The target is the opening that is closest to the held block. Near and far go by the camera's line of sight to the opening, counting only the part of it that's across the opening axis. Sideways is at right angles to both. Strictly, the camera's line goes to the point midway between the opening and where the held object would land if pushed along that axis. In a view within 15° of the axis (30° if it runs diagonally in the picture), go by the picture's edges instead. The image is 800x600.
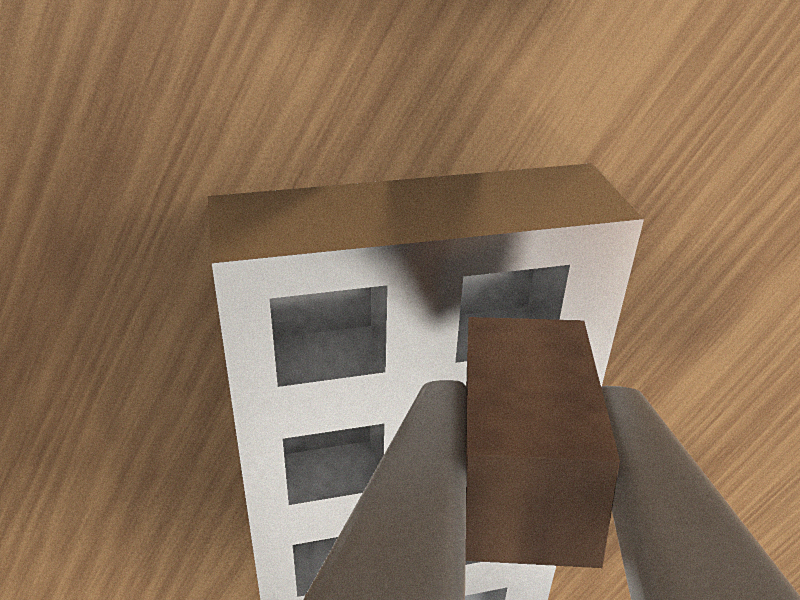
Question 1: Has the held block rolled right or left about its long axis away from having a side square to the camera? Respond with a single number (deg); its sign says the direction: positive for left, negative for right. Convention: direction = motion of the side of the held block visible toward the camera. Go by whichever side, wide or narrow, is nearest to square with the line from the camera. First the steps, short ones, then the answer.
Across its tip, its midline runs from (466, 364) to (578, 368)
Square to the camera, that would run from (467, 371) to (578, 361)
So it's rolled about 8° right
Final answer: -8

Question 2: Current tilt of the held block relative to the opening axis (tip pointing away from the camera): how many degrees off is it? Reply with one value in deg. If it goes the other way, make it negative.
+16

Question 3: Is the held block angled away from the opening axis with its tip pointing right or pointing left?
Right

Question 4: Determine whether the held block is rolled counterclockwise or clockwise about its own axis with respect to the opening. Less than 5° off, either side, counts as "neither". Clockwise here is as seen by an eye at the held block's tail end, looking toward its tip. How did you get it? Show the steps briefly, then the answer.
Across its tip, its midline runs from (466, 364) to (578, 368)
Matched to the opening, that would run from (466, 362) to (578, 369)
So it's rolled about 2° counterclockwise
Final answer: neither

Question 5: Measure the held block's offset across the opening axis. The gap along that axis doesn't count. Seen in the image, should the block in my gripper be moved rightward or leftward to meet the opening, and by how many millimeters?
Rightward, 2.3 mm

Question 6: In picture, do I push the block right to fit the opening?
Yes

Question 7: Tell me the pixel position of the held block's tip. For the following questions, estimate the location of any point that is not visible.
(522, 366)

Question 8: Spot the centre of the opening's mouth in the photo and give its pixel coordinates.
(511, 315)

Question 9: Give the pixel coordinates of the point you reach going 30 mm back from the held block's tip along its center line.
(537, 508)

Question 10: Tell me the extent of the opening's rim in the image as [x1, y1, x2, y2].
[455, 264, 570, 362]

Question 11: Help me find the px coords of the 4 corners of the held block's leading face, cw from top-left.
(468, 316), (584, 319), (573, 412), (465, 408)

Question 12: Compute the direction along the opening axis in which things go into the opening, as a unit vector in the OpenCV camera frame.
[-0.23, -0.59, 0.78]

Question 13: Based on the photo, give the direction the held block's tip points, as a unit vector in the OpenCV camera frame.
[0.08, -0.48, 0.87]

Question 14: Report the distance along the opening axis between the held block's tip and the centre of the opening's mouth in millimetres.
11.4 mm

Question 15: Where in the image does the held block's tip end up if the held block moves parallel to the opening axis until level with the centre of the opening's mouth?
(497, 320)

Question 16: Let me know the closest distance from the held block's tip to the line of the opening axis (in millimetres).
2.3 mm
